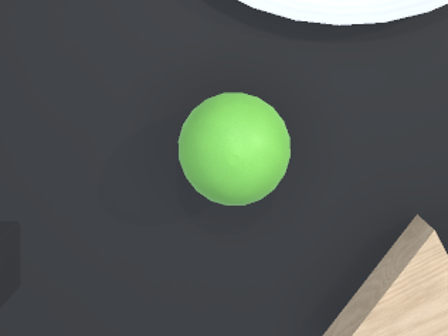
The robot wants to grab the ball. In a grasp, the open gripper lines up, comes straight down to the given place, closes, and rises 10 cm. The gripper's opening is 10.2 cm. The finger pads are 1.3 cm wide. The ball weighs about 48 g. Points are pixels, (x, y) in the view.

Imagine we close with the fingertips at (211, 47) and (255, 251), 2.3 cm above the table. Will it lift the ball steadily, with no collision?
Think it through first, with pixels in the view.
Way in: clear.
The fingers overlap it by 3.0 cm from their tips.
Width at the pads: 5.3 cm
Once gripped, the pads press on it head-on.
Weight: about 48 g
Center of mass: (234, 147), 0.1 cm horizontally from the middle of where it's gripped
The pads can hold that.
Answer: Yes.
